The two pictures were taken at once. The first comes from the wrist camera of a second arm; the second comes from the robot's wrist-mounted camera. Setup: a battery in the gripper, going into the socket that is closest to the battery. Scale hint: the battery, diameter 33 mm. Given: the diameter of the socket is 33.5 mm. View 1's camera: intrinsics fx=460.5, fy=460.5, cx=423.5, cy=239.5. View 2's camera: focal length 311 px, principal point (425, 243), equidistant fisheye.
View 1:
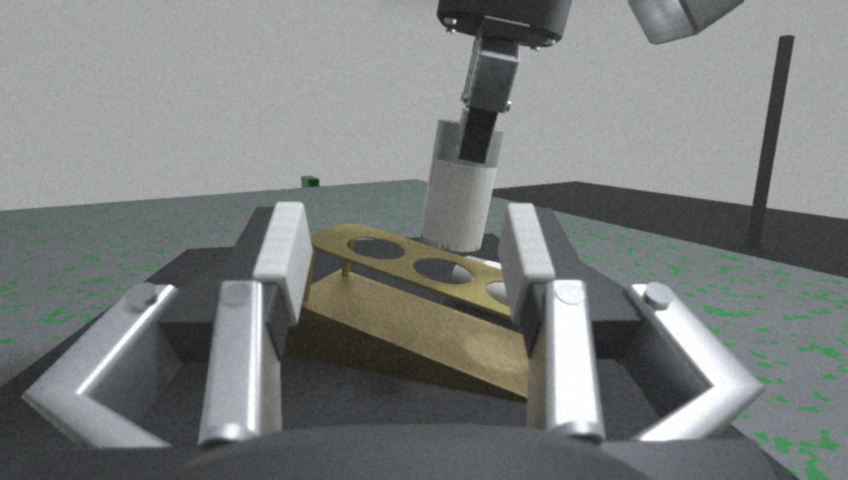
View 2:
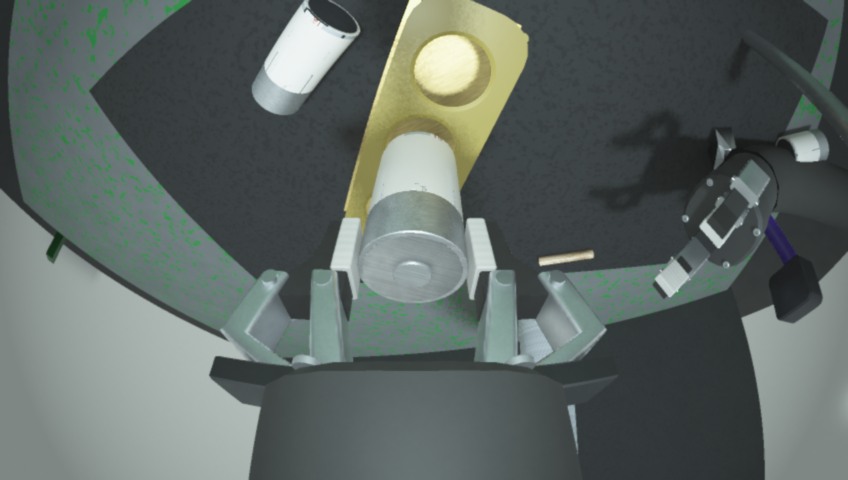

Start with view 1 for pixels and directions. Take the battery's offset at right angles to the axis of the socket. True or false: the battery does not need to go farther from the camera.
True

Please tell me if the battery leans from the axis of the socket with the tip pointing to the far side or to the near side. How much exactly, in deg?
near side, 2°

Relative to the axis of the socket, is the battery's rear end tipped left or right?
left

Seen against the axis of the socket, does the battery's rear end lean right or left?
left

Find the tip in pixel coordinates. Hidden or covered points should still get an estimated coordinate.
(449, 241)

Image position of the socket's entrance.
(443, 268)

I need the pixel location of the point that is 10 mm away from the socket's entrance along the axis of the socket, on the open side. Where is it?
(447, 251)

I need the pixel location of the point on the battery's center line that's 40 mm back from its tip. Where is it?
(463, 166)

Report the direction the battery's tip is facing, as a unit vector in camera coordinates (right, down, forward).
[-0.16, 0.95, 0.28]

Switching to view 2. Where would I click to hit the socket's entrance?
(420, 150)

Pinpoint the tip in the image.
(418, 164)

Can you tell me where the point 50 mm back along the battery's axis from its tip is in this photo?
(413, 246)

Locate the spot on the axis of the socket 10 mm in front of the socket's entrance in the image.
(421, 159)

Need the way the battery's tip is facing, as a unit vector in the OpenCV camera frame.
[0.01, -0.71, 0.71]

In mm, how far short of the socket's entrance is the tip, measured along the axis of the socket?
15 mm

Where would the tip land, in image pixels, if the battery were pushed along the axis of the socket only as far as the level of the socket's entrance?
(417, 149)

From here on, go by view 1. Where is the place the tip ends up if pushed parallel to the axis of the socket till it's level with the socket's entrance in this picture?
(443, 267)
